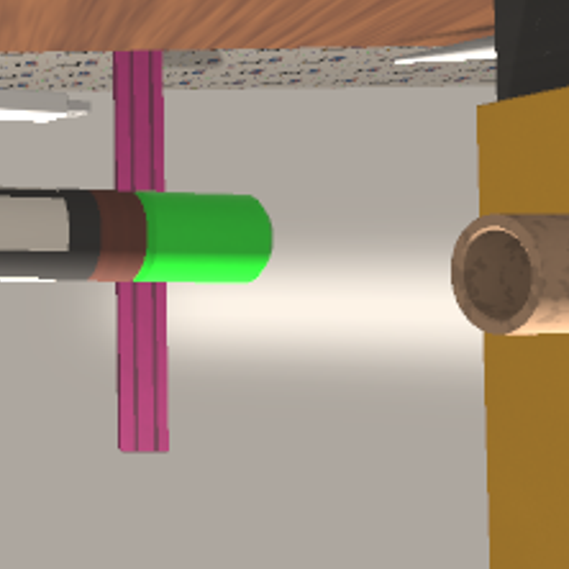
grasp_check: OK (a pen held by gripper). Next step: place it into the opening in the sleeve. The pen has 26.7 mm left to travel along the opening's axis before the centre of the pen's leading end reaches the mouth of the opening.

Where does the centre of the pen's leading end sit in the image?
(253, 239)
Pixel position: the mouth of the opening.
(493, 274)
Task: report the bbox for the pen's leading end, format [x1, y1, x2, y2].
[235, 205, 273, 273]
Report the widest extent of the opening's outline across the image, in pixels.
90
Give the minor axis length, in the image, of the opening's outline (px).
68
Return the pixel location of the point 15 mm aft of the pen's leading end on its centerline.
(114, 235)
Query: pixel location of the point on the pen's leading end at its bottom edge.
(253, 273)
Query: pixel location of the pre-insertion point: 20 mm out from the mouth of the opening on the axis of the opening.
(318, 275)
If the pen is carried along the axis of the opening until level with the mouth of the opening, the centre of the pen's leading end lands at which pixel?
(488, 239)
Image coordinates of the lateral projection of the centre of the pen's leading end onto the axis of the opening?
(257, 275)
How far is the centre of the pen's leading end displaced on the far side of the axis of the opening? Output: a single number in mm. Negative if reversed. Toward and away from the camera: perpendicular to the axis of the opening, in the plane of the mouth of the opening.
0.6
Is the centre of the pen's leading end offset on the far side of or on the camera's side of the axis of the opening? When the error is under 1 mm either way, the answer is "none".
none
